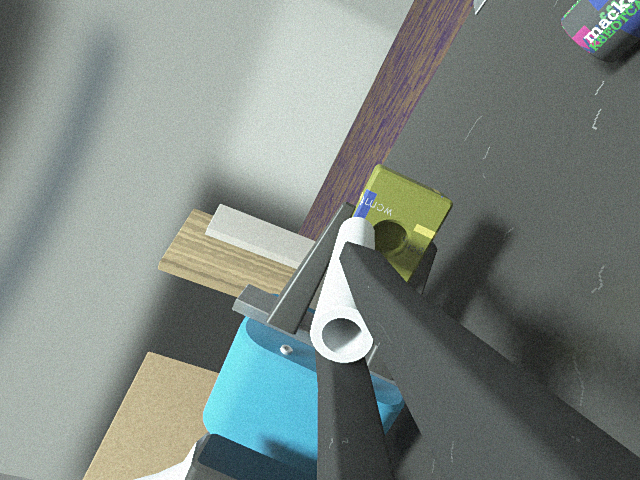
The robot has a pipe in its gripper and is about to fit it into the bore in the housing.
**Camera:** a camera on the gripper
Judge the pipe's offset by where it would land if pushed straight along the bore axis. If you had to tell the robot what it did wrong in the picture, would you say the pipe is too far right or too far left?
I'd say it's too far left.

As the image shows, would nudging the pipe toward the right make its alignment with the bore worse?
No

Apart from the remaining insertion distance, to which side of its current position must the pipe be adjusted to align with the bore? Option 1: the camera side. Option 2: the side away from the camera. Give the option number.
2

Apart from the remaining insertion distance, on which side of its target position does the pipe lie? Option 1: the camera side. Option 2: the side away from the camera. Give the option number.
1

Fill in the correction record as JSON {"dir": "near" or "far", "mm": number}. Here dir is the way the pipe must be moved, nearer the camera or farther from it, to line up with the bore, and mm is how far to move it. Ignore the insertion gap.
{"dir": "far", "mm": 5}
